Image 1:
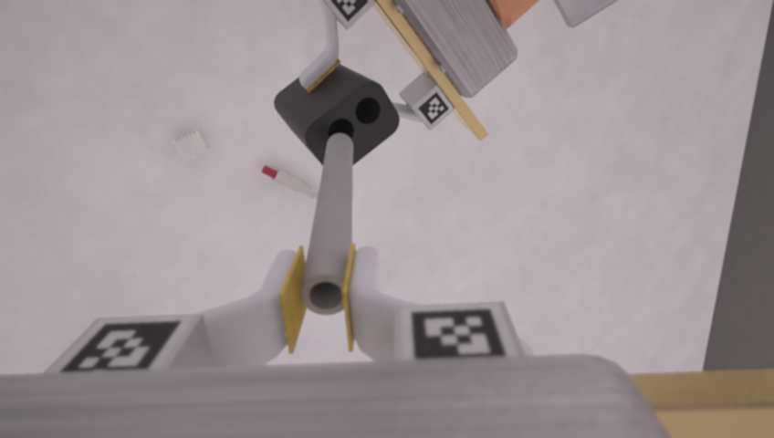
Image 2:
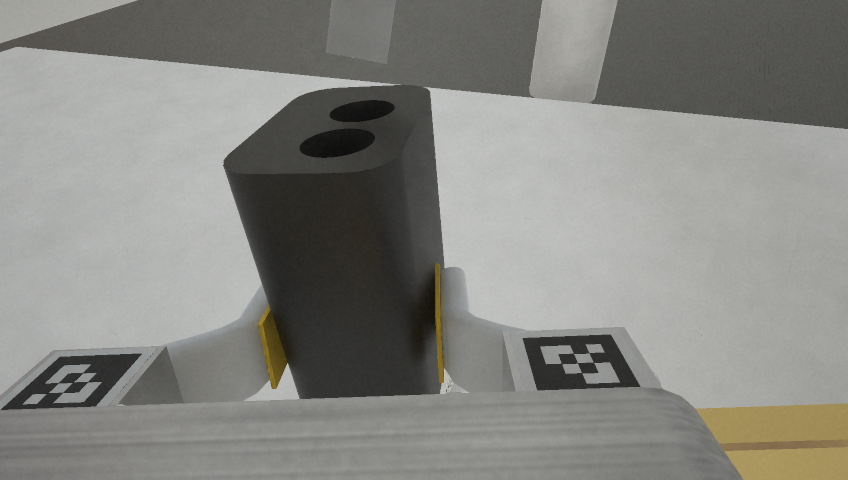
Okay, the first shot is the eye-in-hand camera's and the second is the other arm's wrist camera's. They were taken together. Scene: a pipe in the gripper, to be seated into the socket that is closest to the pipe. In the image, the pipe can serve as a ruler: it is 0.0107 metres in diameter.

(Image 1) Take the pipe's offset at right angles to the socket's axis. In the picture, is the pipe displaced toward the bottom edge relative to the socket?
Yes
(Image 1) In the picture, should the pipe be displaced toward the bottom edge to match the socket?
No
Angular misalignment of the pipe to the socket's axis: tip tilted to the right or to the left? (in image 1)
Right
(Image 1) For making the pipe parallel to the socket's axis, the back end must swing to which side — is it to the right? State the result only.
Yes
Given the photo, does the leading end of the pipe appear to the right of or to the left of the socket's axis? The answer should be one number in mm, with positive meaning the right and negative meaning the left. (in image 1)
-3.4
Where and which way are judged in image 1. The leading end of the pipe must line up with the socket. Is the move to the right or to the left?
Right
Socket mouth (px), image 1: [341, 131]
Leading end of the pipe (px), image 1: [340, 145]
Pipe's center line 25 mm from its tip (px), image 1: [338, 166]
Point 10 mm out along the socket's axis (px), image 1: [349, 138]
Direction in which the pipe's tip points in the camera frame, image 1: [-0.06, -0.44, 0.90]
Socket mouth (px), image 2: [362, 110]
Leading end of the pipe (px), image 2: [356, 58]
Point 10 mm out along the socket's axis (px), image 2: [352, 51]
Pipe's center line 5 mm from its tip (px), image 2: [360, 28]
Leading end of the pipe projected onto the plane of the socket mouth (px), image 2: [363, 102]
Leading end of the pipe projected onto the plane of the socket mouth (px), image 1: [334, 140]
